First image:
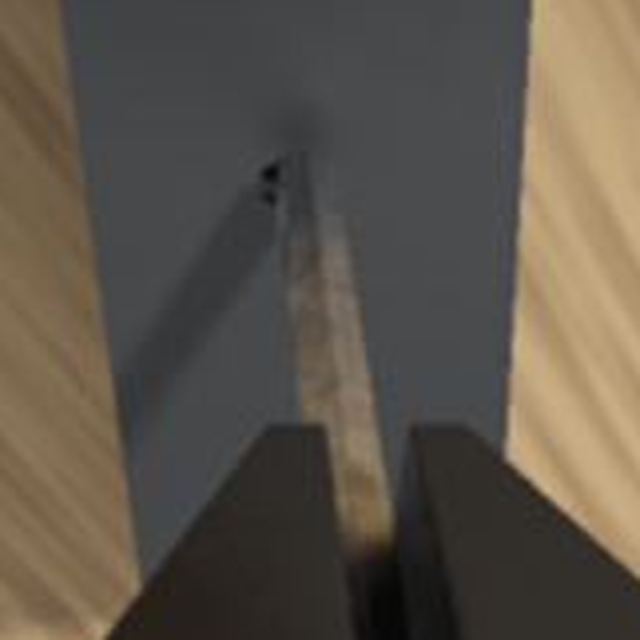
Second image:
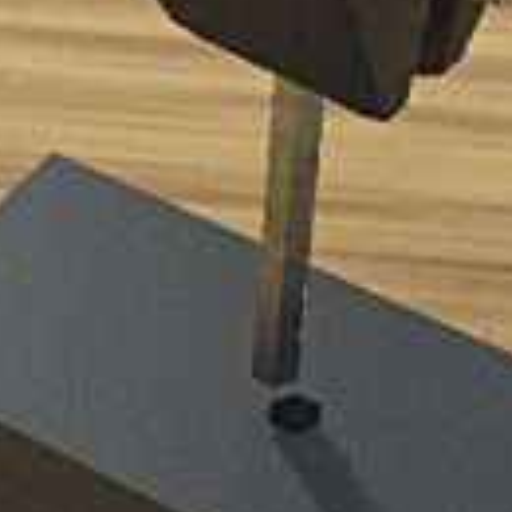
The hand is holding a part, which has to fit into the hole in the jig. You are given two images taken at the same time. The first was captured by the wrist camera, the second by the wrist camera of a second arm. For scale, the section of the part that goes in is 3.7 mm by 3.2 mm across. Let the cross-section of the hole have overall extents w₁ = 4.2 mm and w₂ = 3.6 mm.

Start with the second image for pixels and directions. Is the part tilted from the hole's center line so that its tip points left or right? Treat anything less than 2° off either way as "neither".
neither

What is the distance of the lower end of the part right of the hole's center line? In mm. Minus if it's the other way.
-1.6

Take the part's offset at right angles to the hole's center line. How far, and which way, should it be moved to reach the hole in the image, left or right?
1.6 mm right

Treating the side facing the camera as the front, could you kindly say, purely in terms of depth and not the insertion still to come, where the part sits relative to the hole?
Behind it

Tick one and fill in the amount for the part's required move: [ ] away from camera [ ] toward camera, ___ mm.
Toward camera, 1.7 mm
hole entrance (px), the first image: [291, 183]
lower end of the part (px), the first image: [304, 172]
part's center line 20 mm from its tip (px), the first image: [335, 409]
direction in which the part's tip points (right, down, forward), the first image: [0.00, -0.55, 0.83]
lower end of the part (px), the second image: [275, 372]
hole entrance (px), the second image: [294, 413]
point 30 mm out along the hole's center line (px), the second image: [328, 68]
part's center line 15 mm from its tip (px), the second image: [289, 208]
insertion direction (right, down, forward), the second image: [0.07, 0.65, 0.76]
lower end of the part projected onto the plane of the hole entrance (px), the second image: [273, 395]
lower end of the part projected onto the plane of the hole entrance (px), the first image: [302, 151]
